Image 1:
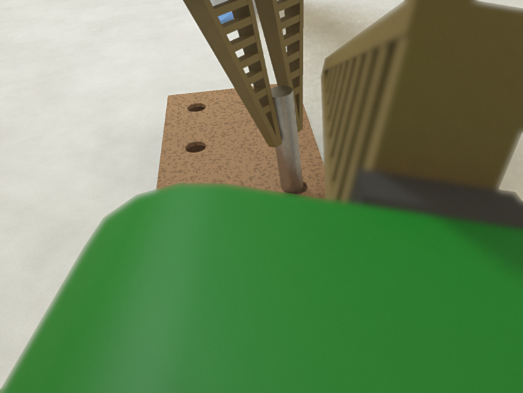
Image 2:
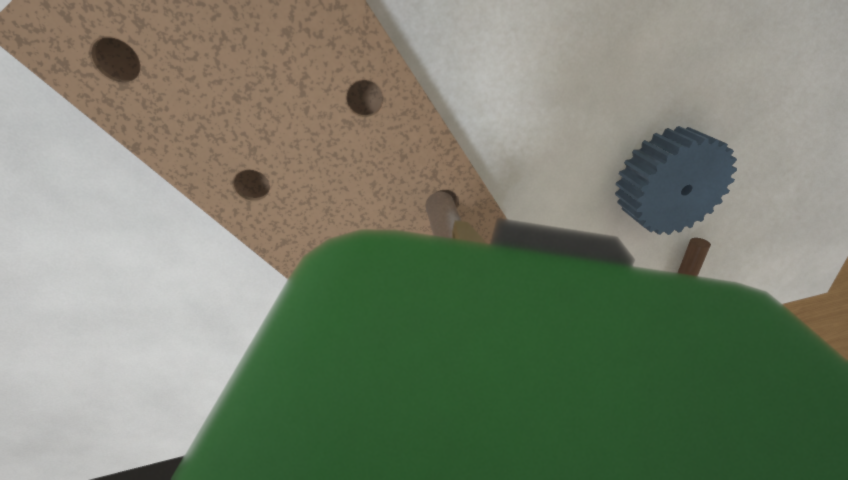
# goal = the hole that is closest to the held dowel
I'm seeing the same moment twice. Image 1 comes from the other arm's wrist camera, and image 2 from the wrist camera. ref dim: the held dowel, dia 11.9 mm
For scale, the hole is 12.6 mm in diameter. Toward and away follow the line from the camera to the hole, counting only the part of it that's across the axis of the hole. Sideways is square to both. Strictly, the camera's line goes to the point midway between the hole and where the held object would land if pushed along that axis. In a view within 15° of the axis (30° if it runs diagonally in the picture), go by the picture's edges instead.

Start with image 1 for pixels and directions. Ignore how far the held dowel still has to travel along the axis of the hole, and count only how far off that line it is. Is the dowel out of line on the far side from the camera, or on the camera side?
On the far side from the camera, 1.1 mm.

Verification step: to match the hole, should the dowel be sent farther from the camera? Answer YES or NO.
NO

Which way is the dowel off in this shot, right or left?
It's off to the left.

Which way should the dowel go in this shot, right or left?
It should go right.

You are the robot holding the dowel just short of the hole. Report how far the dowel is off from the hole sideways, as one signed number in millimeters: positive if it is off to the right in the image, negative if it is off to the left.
-1.6 mm

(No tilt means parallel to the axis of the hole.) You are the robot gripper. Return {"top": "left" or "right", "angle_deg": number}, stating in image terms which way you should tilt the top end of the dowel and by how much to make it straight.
{"top": "right", "angle_deg": 4}
